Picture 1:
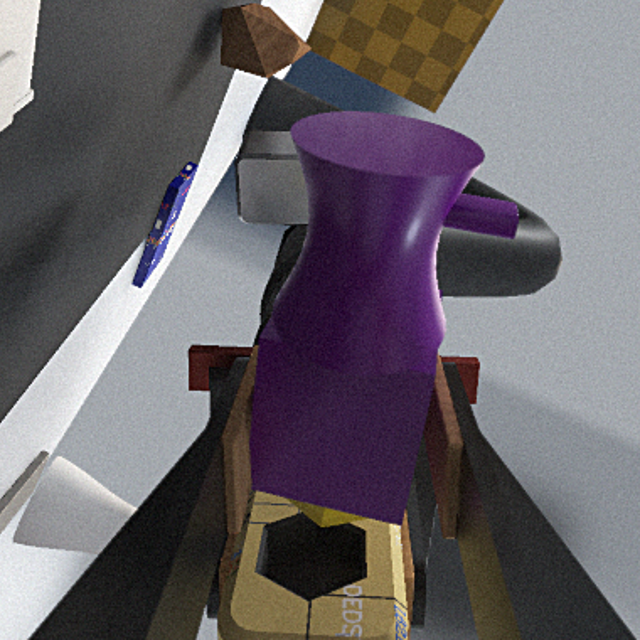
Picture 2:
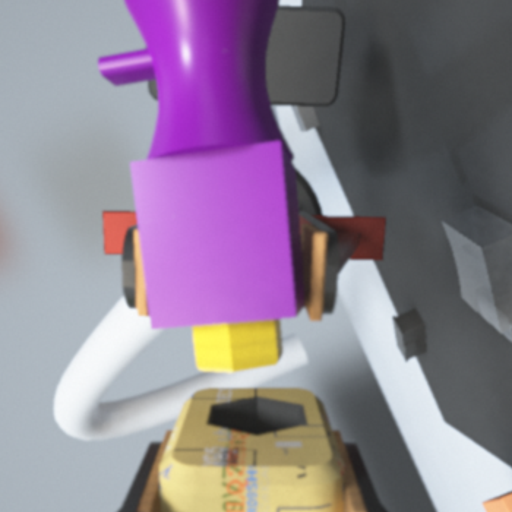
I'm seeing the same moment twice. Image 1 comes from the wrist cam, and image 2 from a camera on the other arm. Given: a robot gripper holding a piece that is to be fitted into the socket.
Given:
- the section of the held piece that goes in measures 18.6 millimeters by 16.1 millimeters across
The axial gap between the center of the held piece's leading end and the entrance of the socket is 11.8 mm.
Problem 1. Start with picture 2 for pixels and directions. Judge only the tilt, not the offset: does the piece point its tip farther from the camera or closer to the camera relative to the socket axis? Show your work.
If it were straight, the piece would be seen about 74° from end-on
It's seen about 80° from end-on
Its back end leans 80 - 74 = 6° farther from the camera, so its tip points closer to the camera
=> Closer
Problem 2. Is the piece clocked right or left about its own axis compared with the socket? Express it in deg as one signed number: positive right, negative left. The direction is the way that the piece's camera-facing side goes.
-9
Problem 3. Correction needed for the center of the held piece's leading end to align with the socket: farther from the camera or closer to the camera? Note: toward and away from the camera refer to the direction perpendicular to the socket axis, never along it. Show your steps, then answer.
Picture 2: tip at (241, 363), socket at (257, 414)
Picture 1: tip at (331, 491), socket at (312, 550)
Let g be the gap along the axis, d the offset away from picture 2's camera, and s the offset to the right in picture 2
s ≈ -3.1 mm
In picture 2 it looks 10.2 mm out along the axis: 0.94 g + 0.35 d = 10.2
In picture 1 it looks 10.1 mm out along the axis: 0.73 g - 0.69 d + 0.02 s = 10.1
Solving: g = 11.7 mm, d = -2.3 mm
=> Farther
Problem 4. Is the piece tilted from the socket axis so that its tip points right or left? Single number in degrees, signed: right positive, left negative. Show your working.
Tip at (241, 363)
50 mm back along its center line: (214, 105)
If it were straight, that would be at (239, 97)
The difference has a component of 25.1 px left
At about 5.39 px/mm, that's 25.1 / 5.39 = 4.7 mm
Its back end leans asin(4.7 / 50) = 5° that way, so its tip points right
=> 5
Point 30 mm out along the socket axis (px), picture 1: (316, 413)
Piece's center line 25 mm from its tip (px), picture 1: (348, 381)
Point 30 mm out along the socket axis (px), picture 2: (256, 271)
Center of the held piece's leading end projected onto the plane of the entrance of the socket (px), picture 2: (242, 418)
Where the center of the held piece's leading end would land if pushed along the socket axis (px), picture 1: (329, 541)
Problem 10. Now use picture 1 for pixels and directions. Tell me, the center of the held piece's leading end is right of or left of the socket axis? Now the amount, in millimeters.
3.1 mm right
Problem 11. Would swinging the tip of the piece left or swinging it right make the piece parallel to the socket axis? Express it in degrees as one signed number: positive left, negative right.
-5
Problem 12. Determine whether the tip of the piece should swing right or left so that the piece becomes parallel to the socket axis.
Right
